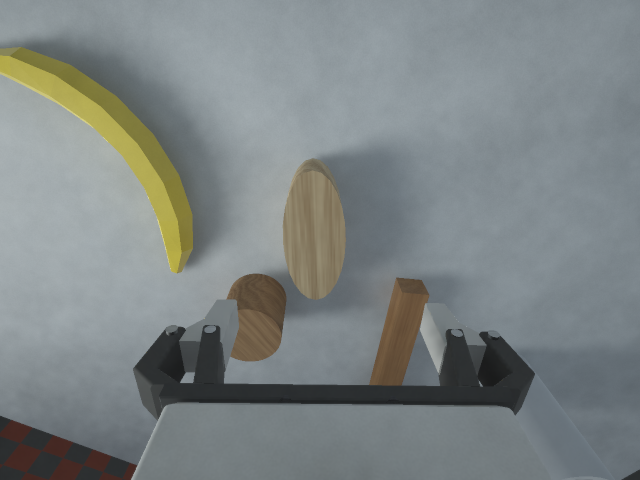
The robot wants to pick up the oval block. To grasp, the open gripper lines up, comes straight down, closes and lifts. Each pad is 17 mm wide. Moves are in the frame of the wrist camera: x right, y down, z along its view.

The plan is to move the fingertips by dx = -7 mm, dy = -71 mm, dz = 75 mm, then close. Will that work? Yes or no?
Yes
